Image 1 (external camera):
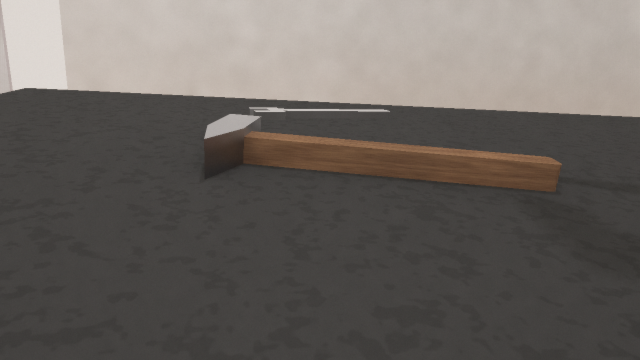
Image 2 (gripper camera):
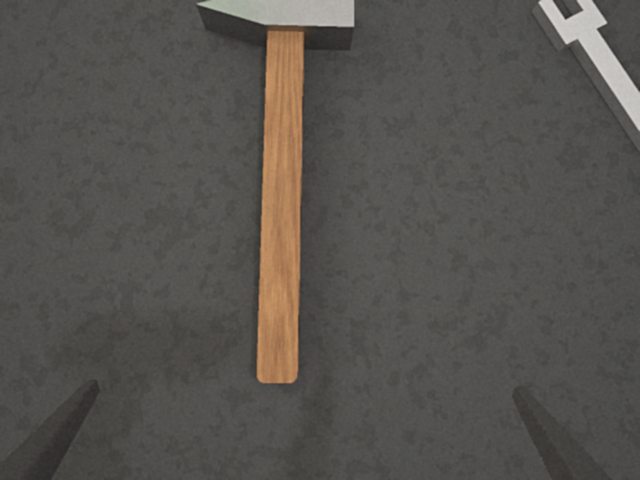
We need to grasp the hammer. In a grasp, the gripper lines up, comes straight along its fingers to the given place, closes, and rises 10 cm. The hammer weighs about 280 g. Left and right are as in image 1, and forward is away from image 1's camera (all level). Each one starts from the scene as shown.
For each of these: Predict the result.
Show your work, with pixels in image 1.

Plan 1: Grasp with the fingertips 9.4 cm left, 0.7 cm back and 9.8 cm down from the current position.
Open fingertips: (366, 136) and (365, 111)
Their height above the table: 3.0 cm
Way in: clear.
Between the pads: nothing. They close 1.5 cm short of it.
Answer: The fingers miss it, and close on air.

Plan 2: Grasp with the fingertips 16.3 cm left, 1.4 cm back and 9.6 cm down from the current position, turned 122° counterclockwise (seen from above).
Open fingertips: (163, 112) and (321, 112)
Their height above the table: 3.2 cm
Way in: clear.
Between the pads: nothing. They close 1.1 cm short of it.
Answer: The fingers miss it, and close on air.

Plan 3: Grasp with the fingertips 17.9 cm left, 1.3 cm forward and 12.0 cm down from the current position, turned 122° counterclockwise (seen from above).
Open fingertips: (153, 144) and (296, 139)
Their height above the table: 0.7 cm
Way in: clear.
The fingers overlap it by 1.9 cm from their tips.
Width at the pads: 3.1 cm
Once gripped, the pads press on it about 5° from head-on.
Weight: about 280 g
Center of mass: (252, 142)
The pads can hold that.
Answer: It's held firmly, and lifts cleanly.
